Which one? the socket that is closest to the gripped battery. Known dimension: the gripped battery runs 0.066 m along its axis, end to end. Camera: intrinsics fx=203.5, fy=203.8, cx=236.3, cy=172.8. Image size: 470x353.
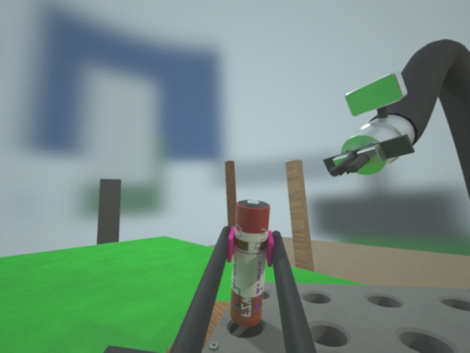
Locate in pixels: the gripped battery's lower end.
(245, 313)
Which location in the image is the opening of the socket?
(245, 325)
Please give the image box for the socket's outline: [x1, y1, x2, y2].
[229, 316, 262, 336]
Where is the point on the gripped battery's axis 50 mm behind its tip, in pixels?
(251, 230)
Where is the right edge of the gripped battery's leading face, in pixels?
(261, 314)
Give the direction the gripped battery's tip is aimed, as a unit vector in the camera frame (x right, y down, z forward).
[-0.06, 0.99, 0.11]
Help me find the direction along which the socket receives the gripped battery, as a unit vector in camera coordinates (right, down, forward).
[0.06, 0.99, -0.16]
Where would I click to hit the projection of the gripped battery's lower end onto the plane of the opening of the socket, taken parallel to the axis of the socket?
(246, 322)
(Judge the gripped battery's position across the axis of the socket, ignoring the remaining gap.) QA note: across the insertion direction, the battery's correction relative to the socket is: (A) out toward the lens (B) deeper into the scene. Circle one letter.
A
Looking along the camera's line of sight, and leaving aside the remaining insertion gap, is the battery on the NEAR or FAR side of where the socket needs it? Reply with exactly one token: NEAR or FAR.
FAR
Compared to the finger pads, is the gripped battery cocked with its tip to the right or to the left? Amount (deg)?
0°
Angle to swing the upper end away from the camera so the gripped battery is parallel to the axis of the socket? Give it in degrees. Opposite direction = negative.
16
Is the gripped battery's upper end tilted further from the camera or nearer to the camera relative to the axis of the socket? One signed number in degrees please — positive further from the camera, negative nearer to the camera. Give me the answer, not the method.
-16
